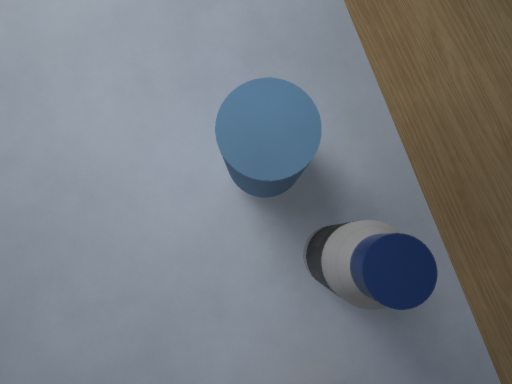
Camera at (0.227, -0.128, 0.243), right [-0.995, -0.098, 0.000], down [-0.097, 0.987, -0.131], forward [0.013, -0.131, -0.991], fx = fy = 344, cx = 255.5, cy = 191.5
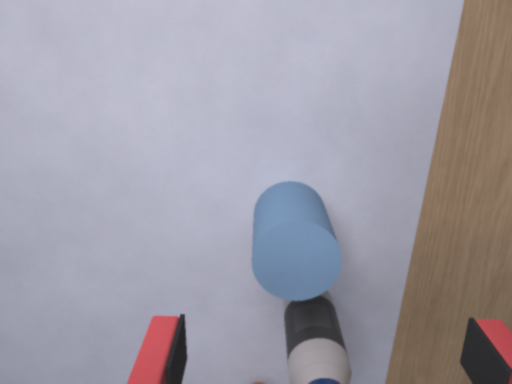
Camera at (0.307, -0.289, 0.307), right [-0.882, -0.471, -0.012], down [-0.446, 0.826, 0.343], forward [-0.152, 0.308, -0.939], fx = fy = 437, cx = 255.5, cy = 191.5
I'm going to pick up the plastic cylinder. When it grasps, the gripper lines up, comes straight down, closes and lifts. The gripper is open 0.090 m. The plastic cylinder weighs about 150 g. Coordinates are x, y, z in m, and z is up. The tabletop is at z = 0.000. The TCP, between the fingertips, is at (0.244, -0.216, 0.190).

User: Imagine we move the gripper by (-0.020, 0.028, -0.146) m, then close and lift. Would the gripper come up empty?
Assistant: No

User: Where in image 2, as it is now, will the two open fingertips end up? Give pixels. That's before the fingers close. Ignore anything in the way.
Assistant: (231, 235) and (366, 237)

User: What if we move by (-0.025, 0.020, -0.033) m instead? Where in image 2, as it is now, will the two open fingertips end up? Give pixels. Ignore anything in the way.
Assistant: (233, 342) and (448, 345)

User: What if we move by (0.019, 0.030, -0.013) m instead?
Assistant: (111, 353) and (356, 356)
